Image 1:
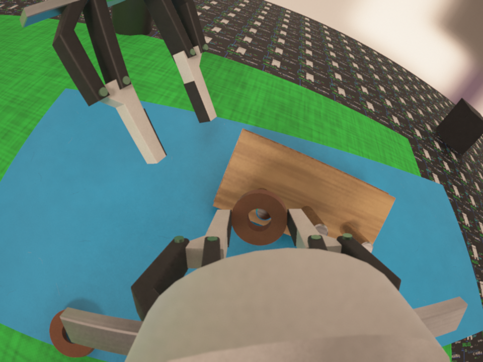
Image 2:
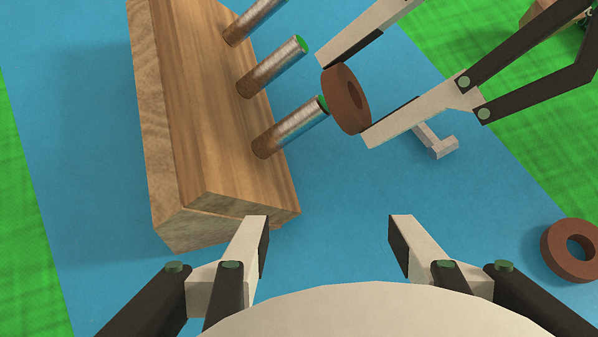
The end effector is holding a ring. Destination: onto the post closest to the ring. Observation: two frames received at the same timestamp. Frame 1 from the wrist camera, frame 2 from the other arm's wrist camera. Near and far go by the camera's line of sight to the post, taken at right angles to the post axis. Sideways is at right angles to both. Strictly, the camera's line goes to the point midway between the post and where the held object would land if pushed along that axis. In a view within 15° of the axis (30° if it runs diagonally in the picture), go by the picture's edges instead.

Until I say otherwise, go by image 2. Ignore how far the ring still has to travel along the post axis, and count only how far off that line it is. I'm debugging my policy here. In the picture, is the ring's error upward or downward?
Downward
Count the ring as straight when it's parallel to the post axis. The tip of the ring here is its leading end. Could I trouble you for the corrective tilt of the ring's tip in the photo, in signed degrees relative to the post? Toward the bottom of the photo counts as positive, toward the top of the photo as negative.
+9°
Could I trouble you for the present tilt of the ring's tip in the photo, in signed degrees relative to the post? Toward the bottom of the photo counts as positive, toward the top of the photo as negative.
-9°
